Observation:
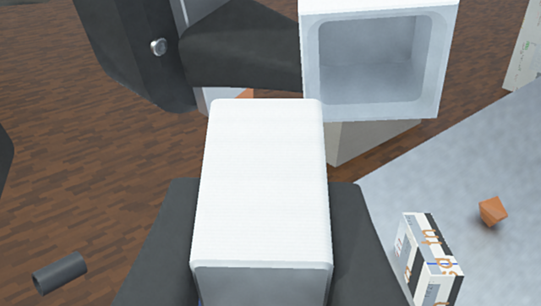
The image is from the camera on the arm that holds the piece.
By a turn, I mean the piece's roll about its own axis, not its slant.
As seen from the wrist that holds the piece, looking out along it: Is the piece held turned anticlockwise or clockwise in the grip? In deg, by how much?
Anticlockwise, 2°
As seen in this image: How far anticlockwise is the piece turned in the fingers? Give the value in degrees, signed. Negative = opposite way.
2
